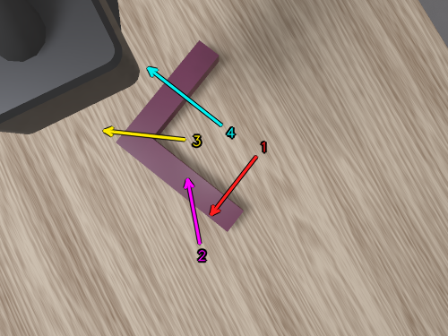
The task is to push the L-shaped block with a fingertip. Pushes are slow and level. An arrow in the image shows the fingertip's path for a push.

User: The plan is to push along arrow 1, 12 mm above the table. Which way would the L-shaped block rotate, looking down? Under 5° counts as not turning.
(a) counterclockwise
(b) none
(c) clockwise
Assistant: c
